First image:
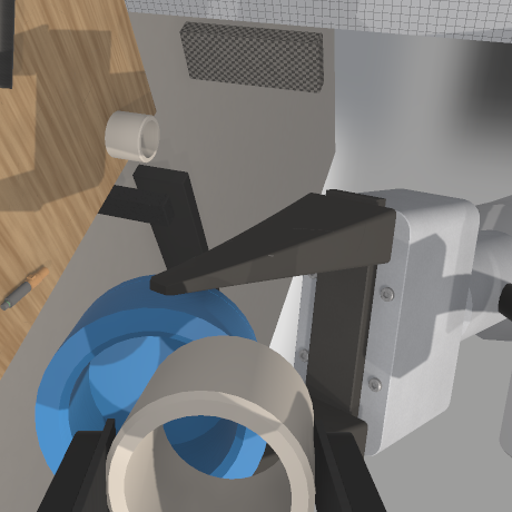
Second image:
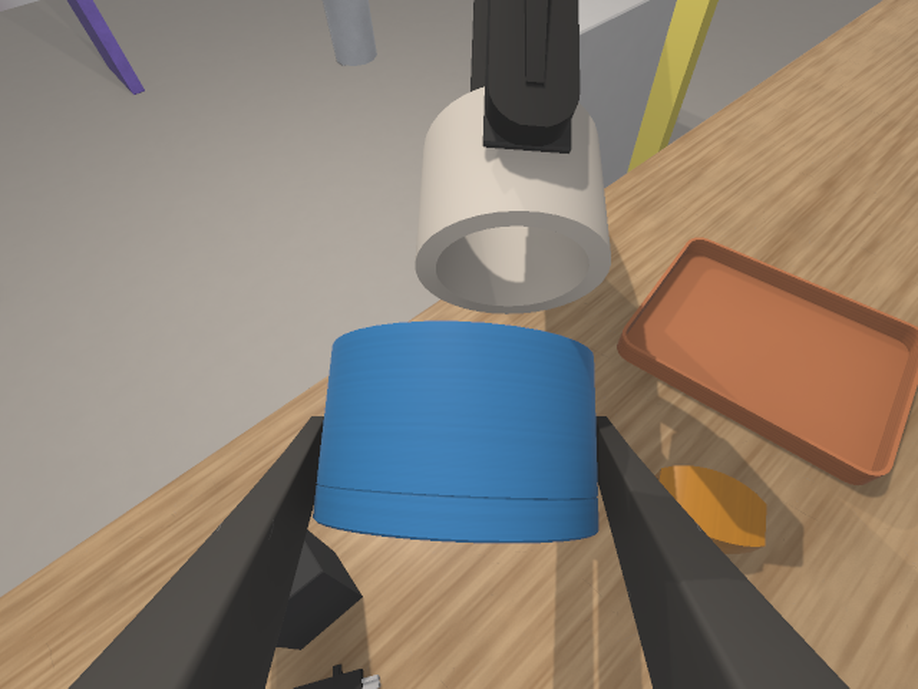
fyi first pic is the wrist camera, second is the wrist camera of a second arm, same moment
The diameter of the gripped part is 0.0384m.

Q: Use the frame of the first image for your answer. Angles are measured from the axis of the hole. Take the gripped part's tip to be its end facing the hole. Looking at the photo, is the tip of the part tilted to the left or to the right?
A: To the right.
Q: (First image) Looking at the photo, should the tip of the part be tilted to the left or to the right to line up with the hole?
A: To the left.
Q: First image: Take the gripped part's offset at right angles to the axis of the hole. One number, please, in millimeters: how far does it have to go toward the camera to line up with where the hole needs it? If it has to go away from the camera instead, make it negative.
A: -9.8 mm
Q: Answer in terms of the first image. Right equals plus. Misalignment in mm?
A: 17.4 mm
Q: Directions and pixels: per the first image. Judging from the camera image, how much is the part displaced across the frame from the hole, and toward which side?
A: 17.4 mm toward the right
